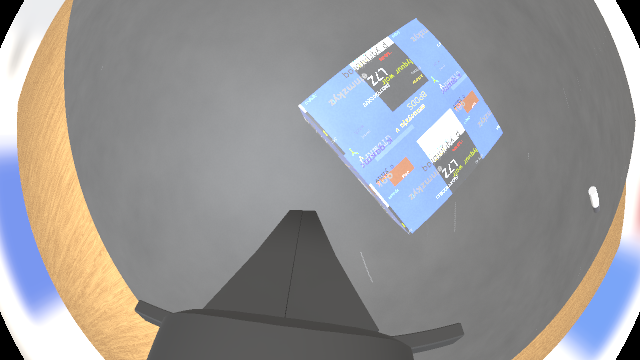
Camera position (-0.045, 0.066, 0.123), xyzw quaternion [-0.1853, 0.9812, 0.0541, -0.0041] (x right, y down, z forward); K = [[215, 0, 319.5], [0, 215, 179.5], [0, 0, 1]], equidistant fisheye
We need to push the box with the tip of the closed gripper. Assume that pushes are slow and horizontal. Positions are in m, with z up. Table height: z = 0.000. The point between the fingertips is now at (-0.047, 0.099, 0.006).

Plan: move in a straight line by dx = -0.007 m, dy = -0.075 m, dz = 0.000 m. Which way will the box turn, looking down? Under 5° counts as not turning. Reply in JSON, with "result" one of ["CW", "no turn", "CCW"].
{"result": "CW"}
